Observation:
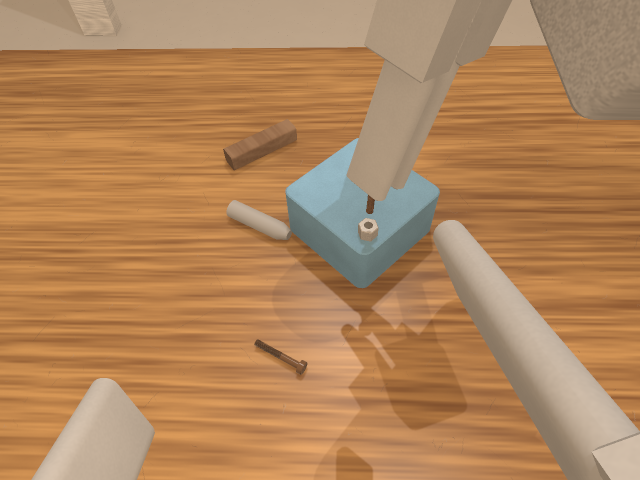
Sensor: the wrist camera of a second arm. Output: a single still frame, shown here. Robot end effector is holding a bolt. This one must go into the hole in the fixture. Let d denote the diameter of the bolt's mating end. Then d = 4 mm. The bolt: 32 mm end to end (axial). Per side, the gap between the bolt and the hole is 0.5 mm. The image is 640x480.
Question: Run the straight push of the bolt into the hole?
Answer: Yes. It's lined up and straight, so guide it straight in.
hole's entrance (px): (368, 225)
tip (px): (369, 211)
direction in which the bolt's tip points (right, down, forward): [0.00, 0.58, 0.82]
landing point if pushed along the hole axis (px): (368, 225)
